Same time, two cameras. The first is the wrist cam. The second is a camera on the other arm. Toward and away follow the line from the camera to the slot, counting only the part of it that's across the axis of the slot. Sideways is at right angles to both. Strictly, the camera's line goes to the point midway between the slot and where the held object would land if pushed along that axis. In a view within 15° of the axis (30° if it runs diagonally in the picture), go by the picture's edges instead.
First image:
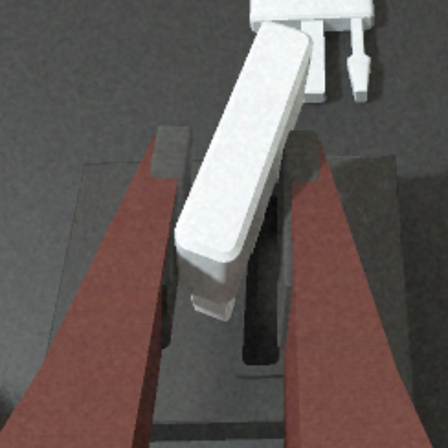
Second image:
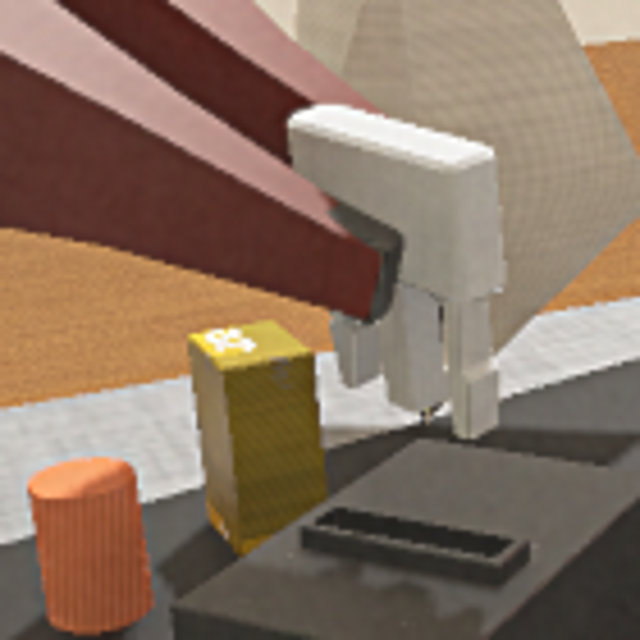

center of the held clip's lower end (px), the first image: [241, 229]
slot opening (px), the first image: [264, 267]
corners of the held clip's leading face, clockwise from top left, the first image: [253, 150], [283, 161], [228, 322], [193, 309]
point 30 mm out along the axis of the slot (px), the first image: [251, 221]
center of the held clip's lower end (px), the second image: [418, 403]
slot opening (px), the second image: [412, 531]
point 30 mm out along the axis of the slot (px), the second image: [398, 356]
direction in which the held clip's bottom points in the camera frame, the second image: [0.07, 0.88, 0.48]
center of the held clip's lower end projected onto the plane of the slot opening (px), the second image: [427, 526]
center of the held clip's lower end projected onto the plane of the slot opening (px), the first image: [251, 261]
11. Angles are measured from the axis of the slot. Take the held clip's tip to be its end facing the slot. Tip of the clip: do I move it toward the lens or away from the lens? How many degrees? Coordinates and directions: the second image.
Toward the lens, 7°
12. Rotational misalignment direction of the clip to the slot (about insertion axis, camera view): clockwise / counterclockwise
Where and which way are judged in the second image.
clockwise
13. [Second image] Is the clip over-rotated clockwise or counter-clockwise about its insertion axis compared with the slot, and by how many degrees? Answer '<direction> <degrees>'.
clockwise 18
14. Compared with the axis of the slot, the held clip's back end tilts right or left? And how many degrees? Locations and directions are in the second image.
2° left
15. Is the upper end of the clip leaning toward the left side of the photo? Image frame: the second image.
Yes
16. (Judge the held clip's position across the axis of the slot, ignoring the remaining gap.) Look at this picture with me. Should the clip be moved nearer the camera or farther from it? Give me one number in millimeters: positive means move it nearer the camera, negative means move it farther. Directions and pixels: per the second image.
+1.7 mm
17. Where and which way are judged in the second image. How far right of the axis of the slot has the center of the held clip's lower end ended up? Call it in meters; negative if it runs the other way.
0.0025
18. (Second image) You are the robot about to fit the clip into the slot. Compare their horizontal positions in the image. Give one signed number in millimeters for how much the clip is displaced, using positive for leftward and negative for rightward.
-2.5 mm
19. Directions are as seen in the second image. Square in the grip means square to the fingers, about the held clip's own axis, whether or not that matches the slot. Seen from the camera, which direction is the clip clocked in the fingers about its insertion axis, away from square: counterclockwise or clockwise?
clockwise
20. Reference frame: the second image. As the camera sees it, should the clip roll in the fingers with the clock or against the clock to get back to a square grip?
against the clock
